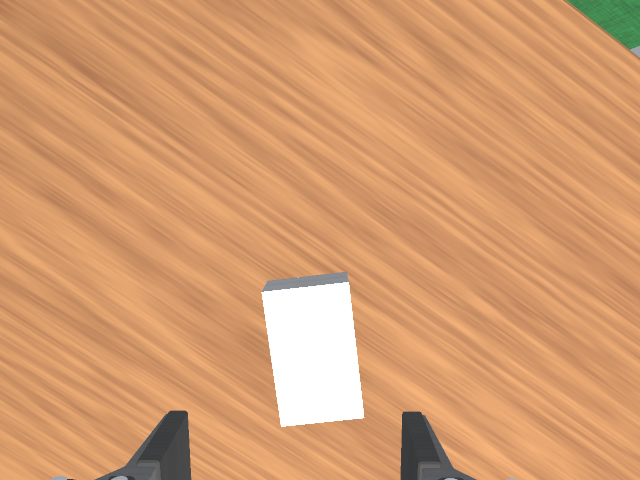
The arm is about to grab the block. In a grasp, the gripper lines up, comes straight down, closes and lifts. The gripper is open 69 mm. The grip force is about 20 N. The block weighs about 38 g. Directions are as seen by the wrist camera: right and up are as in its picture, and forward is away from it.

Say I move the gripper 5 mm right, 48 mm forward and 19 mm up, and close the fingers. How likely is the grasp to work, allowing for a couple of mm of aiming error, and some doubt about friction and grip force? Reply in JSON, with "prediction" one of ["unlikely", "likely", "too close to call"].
{"prediction": "too close to call"}

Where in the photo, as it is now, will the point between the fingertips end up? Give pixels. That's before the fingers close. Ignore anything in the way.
(312, 353)

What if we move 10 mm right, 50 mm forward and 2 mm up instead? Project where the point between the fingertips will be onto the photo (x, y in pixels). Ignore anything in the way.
(323, 390)
